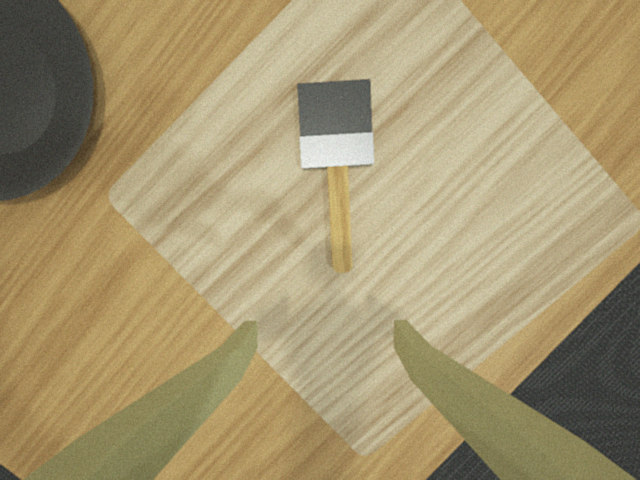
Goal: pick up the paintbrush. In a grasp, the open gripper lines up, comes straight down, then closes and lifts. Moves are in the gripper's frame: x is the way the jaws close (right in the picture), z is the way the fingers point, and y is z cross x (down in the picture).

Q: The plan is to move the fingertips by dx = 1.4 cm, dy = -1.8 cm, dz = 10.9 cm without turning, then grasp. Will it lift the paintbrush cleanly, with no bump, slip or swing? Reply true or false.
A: false
